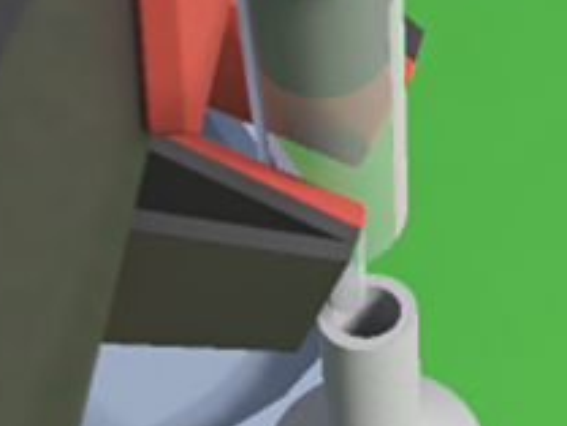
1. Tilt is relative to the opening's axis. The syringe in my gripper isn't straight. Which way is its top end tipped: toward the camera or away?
Toward the camera.
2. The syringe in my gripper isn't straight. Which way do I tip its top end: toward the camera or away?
Away from the camera.
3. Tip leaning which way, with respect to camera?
Away from the camera.
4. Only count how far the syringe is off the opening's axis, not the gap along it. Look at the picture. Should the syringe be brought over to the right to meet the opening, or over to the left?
right
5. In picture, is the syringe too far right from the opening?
No
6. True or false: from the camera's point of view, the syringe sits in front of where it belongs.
True
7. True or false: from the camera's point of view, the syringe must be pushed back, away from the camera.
True
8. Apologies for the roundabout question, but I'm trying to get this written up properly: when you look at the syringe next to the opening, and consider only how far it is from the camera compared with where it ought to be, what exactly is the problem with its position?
It's too close to the camera
